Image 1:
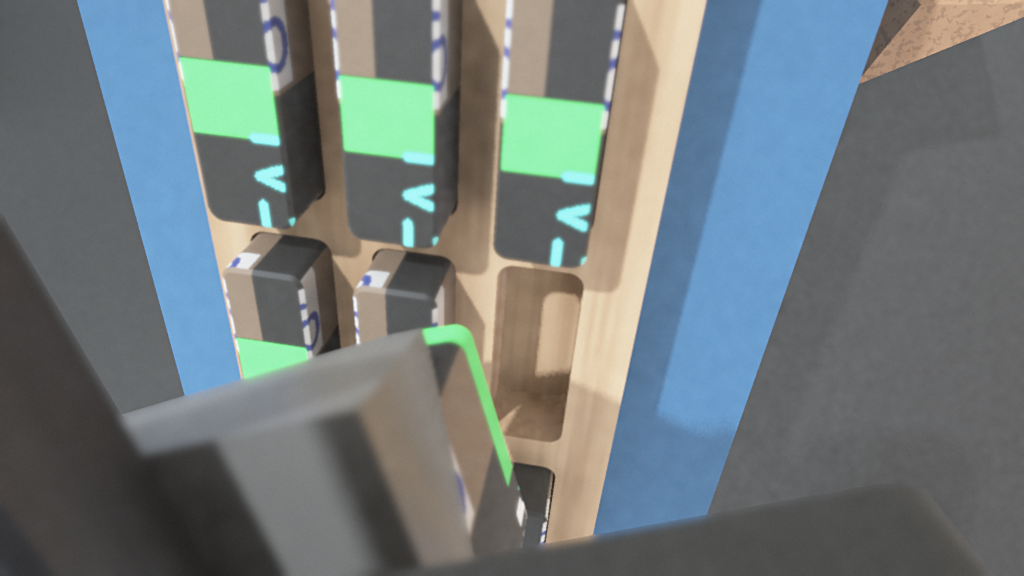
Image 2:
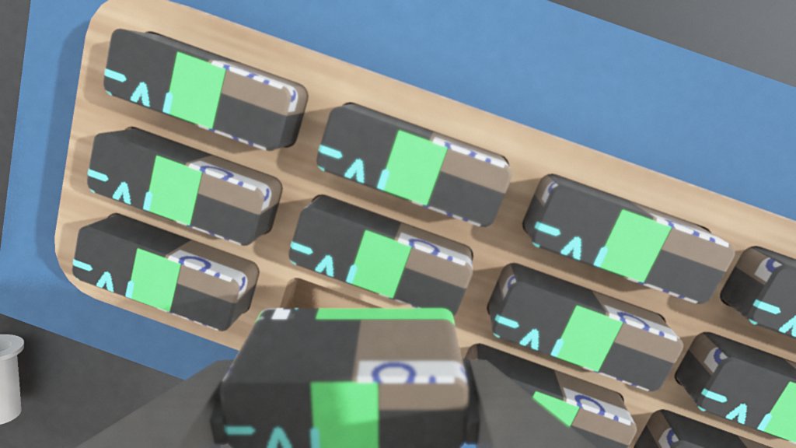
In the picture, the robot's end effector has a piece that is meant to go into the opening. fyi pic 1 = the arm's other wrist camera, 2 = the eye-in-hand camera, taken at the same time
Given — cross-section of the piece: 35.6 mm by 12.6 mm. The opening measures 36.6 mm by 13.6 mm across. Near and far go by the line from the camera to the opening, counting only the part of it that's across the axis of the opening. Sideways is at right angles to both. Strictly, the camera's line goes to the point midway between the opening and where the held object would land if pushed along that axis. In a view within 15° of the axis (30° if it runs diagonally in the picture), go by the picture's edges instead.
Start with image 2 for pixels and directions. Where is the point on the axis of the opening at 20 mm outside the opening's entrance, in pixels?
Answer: [339, 374]
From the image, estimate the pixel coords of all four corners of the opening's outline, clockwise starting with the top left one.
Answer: [289, 274], [444, 329], [424, 380], [274, 326]
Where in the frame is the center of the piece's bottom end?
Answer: [356, 337]
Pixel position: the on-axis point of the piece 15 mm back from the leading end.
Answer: [349, 384]
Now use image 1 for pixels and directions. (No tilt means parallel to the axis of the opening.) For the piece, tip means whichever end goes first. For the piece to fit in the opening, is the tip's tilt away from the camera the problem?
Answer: Yes
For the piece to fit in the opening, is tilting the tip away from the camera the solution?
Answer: No
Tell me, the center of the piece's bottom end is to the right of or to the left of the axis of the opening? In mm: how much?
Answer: left, 8.2 mm
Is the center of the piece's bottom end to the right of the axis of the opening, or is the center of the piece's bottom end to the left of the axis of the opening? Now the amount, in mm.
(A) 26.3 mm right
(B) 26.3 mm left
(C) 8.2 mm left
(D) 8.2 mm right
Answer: C
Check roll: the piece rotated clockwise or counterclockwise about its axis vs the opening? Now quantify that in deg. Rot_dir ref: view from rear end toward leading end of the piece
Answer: counterclockwise, 19 degrees
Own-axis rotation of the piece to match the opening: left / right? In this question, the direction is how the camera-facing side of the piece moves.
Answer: right
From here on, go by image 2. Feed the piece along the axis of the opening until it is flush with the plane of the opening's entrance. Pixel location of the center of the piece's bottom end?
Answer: [372, 297]
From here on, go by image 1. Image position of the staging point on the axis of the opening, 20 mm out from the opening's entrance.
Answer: [514, 449]
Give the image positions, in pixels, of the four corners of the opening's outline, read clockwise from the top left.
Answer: [497, 263], [586, 275], [560, 444], [486, 432]
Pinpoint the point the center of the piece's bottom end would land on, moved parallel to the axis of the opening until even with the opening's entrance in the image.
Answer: [484, 350]
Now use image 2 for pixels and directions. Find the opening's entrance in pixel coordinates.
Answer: [357, 328]
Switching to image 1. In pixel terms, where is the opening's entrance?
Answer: [531, 361]
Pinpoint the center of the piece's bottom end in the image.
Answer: [460, 432]
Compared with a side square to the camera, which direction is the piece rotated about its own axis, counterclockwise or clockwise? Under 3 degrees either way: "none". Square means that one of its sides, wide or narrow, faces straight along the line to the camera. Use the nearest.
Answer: counterclockwise
